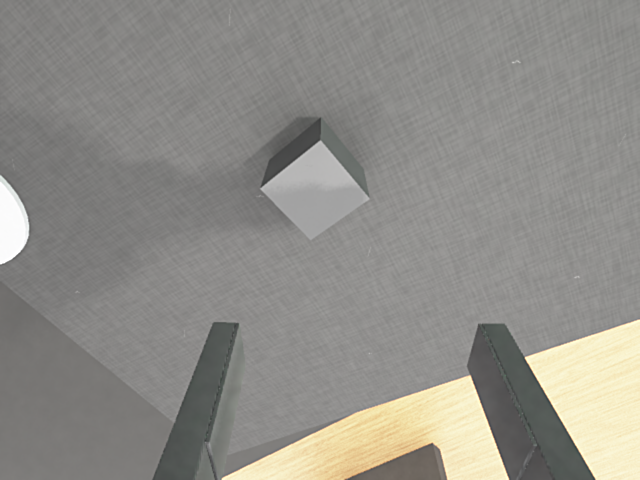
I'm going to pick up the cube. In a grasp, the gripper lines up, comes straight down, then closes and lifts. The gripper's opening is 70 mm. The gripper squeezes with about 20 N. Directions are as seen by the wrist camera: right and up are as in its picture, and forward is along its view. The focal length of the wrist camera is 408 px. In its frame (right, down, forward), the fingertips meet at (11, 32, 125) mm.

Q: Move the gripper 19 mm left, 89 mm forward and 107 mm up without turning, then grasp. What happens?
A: The fingers miss it, and close on air.
